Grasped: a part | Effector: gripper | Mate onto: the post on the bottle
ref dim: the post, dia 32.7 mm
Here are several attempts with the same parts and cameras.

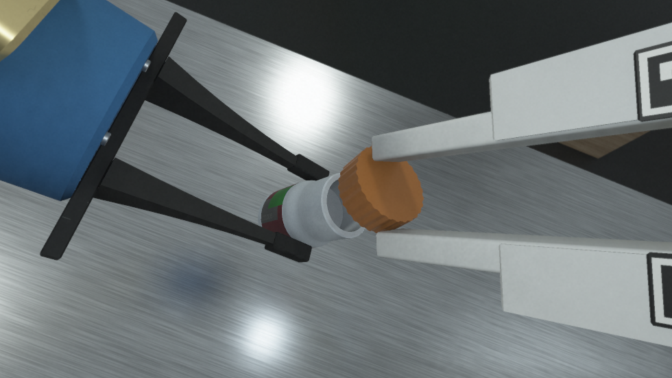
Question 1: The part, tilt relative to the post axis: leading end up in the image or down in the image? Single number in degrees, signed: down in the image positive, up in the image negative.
14

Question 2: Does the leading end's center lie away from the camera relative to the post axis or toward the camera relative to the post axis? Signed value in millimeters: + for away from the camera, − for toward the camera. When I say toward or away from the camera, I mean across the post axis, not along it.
2.3

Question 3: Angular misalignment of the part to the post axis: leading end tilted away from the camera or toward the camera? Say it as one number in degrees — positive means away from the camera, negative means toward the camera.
3
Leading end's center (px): x=371, y=195
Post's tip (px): x=347, y=204
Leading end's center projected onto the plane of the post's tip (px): x=350, y=201

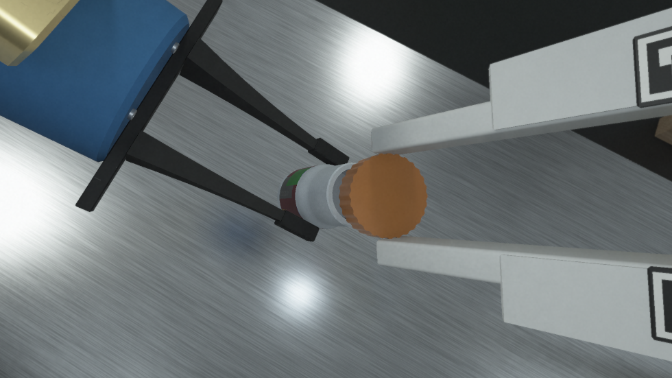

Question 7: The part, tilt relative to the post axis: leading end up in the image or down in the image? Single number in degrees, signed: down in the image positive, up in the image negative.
1

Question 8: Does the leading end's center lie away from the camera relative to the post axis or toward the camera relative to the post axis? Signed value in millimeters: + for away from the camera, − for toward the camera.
1.8

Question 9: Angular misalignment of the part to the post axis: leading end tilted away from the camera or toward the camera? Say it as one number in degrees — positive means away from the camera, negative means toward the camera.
13
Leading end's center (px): x=376, y=196
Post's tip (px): x=355, y=194
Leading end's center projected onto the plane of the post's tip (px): x=358, y=197

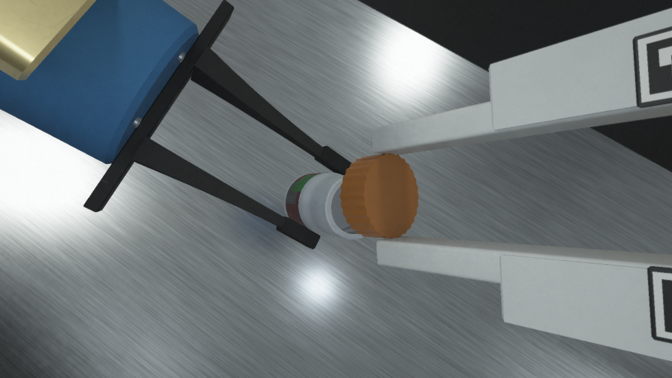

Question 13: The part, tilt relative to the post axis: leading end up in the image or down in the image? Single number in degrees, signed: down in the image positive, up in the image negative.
4

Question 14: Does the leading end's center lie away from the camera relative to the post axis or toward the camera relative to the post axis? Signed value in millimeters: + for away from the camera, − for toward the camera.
-0.8

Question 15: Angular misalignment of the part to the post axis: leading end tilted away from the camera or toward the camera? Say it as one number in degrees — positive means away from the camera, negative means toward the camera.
-15
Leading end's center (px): x=369, y=196
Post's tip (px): x=355, y=207
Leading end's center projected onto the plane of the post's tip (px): x=354, y=195

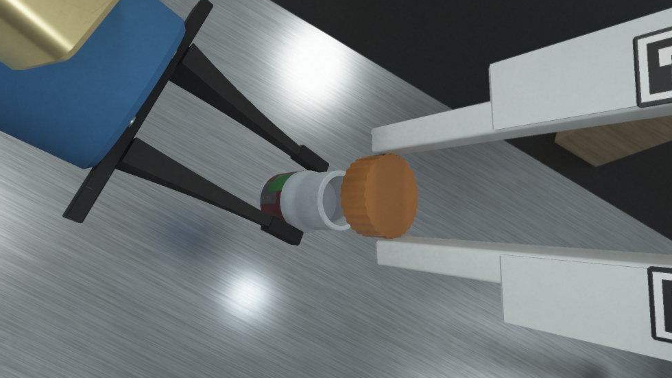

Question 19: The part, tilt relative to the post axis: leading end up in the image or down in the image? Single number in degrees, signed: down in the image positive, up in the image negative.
0

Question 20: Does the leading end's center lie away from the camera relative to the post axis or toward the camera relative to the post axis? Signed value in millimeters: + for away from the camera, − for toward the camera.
-7.2

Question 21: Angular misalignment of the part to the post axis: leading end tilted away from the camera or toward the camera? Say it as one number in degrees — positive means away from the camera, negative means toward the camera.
-1
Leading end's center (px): x=369, y=196
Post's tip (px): x=341, y=200
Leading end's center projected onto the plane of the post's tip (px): x=331, y=197

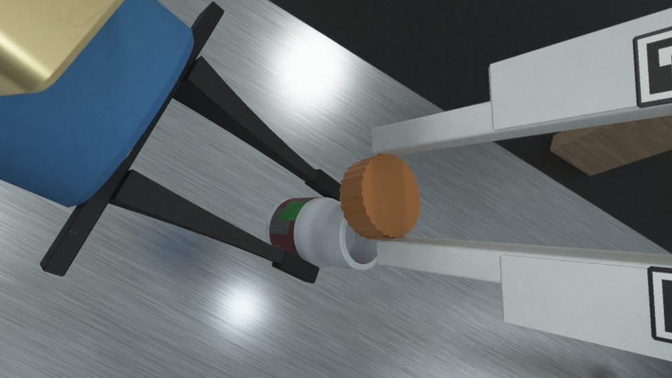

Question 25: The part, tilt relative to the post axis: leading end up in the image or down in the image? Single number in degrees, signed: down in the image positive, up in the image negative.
7

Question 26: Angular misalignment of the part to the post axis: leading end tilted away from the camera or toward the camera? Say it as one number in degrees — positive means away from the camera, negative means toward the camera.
5
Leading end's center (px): x=370, y=199
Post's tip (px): x=365, y=235
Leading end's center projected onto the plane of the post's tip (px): x=364, y=199

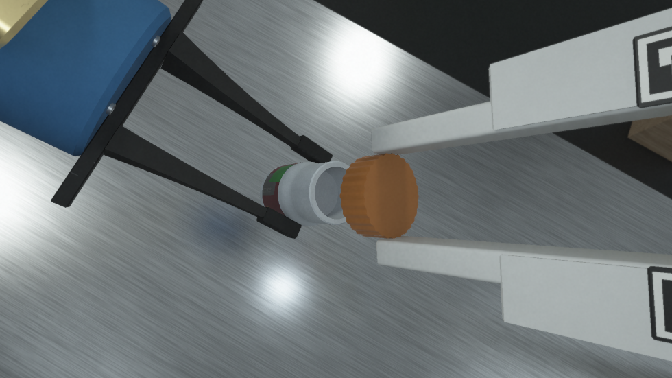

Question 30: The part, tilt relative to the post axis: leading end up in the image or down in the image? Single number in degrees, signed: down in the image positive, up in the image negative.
1

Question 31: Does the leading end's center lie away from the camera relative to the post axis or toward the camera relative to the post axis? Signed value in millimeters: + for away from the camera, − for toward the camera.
3.8

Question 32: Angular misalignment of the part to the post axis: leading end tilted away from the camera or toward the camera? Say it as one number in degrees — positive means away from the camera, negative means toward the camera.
-8
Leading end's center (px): x=369, y=196
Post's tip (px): x=337, y=192
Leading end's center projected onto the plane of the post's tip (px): x=343, y=196

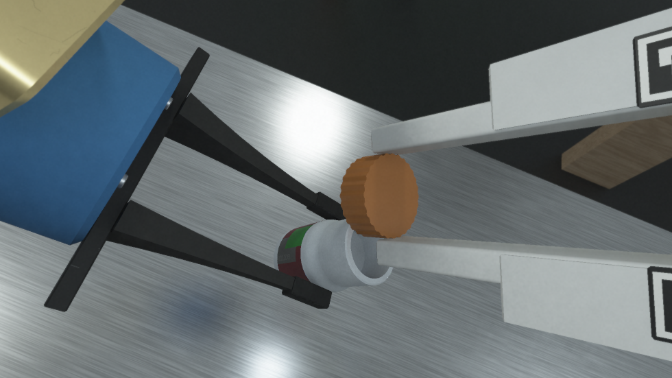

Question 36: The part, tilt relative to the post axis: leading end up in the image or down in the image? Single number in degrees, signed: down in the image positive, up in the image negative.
-11

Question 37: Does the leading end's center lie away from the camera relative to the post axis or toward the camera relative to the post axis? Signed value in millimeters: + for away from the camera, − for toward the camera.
2.5
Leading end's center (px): x=369, y=196
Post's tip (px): x=372, y=248
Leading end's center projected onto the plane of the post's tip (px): x=363, y=198
